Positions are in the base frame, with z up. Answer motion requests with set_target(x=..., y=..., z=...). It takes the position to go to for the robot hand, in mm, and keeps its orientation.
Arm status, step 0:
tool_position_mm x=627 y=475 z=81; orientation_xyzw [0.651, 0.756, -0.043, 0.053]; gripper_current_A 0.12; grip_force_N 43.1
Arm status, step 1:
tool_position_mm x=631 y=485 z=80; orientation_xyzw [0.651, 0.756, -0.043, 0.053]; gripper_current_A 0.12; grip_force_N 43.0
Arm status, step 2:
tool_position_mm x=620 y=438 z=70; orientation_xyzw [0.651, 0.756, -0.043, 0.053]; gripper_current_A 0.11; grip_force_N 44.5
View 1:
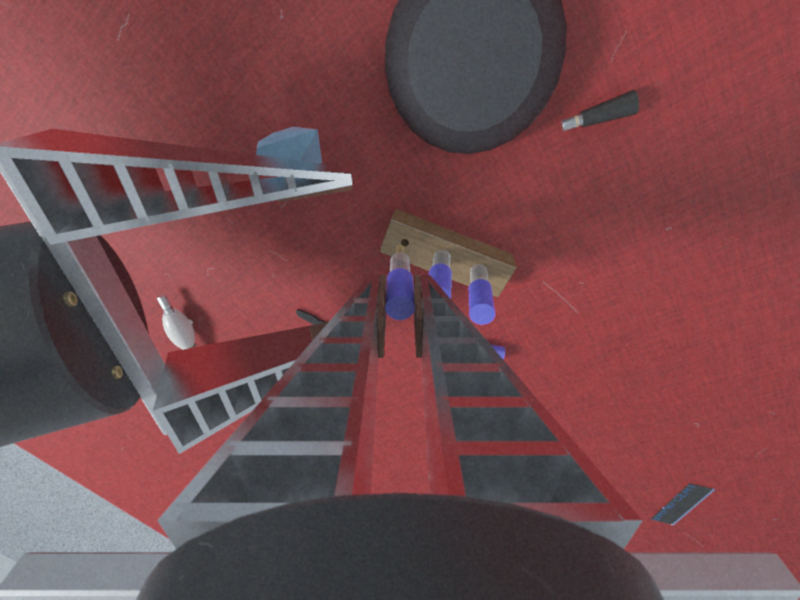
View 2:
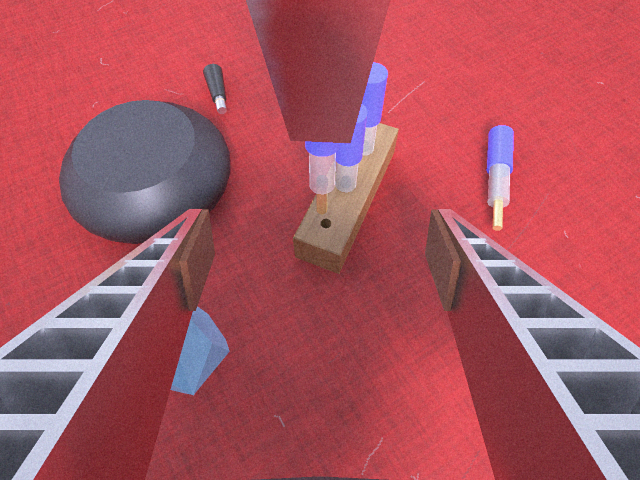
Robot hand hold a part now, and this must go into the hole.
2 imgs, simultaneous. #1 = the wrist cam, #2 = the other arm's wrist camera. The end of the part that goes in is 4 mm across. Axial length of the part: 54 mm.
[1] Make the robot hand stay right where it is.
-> set_target(x=620, y=438, z=70)
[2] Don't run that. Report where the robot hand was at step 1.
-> x=631 y=485 z=80
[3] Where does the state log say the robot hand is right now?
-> x=620 y=438 z=70
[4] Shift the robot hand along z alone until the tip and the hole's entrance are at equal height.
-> set_target(x=620, y=438, z=59)
